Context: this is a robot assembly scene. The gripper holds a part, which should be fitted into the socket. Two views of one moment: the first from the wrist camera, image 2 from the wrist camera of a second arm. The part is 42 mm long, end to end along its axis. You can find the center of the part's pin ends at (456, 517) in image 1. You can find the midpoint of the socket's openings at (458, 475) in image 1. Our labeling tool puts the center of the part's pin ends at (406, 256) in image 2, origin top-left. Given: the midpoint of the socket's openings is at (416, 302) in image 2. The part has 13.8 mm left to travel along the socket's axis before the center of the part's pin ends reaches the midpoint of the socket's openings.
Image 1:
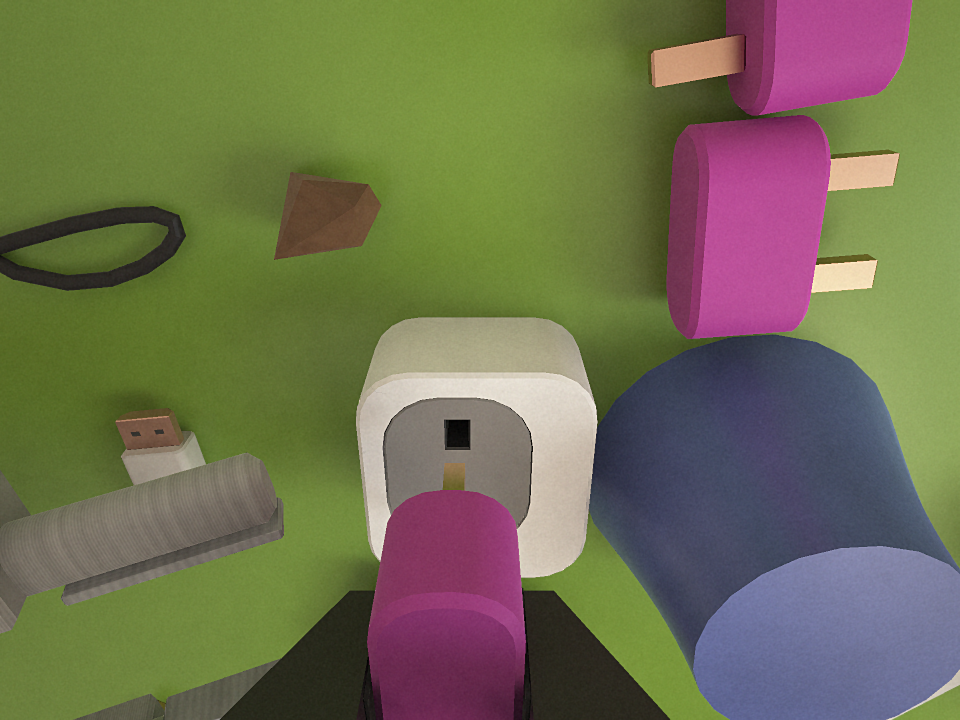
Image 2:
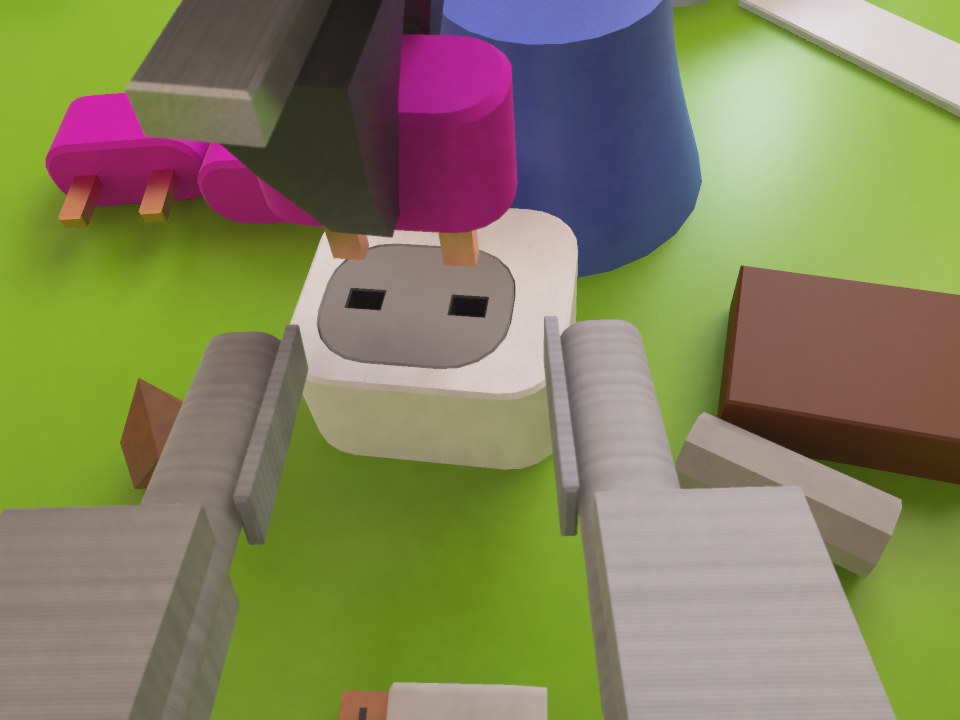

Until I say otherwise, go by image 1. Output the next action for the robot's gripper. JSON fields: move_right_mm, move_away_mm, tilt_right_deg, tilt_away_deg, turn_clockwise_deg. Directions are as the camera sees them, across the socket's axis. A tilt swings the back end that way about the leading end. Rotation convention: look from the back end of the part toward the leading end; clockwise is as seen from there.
{"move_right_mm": 0.0, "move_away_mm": 0.0, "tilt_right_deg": 0, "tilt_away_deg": 0, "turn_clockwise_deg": 0}
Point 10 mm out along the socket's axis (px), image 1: (456, 505)
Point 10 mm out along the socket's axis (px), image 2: (409, 270)
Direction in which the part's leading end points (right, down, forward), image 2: [0.08, 0.59, 0.80]
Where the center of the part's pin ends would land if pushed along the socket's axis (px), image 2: (416, 302)
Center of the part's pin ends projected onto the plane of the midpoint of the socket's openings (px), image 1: (458, 475)
